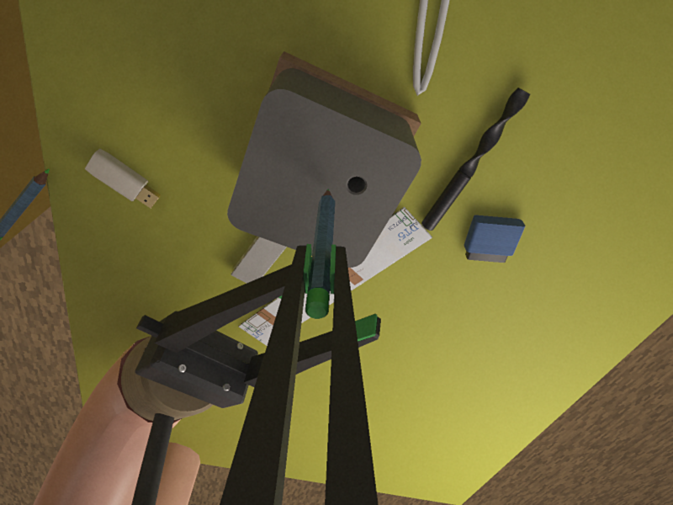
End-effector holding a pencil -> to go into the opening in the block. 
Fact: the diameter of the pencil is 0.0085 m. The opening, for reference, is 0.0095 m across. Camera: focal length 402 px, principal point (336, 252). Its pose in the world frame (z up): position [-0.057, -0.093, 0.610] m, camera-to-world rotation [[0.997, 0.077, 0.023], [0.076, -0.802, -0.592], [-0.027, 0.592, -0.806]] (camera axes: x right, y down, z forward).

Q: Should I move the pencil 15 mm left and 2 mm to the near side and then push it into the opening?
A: No. That move goes the wrong way. Move the pencil 15 mm right and 2 mm to the near side. Then guide it straight in.
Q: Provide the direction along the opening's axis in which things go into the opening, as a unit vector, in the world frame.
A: [0.00, 0.00, -1.00]
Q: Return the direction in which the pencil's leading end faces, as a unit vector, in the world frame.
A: [0.00, 0.00, -1.00]
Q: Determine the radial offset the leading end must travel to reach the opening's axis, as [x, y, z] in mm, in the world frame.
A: [14.8, 3.0, 0.0]
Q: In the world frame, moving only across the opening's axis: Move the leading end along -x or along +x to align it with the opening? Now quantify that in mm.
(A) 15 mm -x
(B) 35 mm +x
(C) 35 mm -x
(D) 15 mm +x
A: D
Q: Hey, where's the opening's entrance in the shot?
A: (356, 185)
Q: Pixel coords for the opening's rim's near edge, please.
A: (356, 177)
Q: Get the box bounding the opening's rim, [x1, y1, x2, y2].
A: [347, 177, 365, 193]
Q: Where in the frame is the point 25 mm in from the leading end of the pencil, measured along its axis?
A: (325, 213)
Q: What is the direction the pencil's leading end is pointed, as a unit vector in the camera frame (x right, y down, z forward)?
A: [0.03, -0.59, 0.81]
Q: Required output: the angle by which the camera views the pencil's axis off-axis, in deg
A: 28°
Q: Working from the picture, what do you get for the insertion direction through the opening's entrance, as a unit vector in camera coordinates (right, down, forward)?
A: [0.03, -0.59, 0.81]
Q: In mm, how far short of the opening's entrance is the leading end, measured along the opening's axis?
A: 1 mm
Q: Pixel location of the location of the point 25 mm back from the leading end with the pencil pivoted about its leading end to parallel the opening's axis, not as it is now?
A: (325, 213)
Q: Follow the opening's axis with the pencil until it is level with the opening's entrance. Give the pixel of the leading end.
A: (328, 188)
